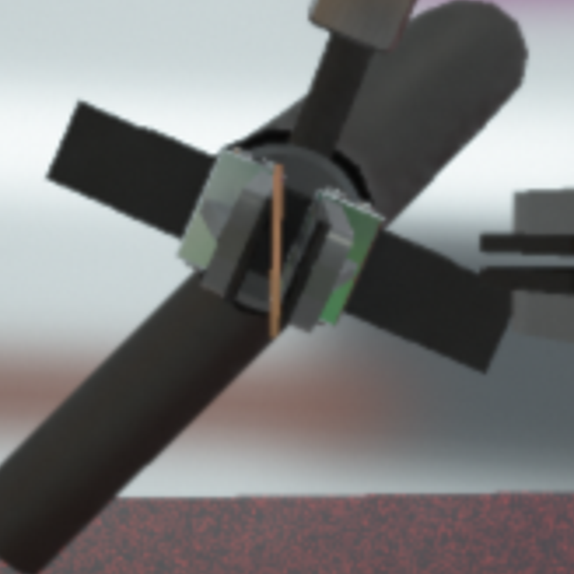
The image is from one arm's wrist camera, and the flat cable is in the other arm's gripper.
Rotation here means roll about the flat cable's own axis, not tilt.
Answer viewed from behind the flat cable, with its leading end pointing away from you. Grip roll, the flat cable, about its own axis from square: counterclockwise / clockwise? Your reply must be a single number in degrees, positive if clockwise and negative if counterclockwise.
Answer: 23
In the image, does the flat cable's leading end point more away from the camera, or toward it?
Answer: Toward
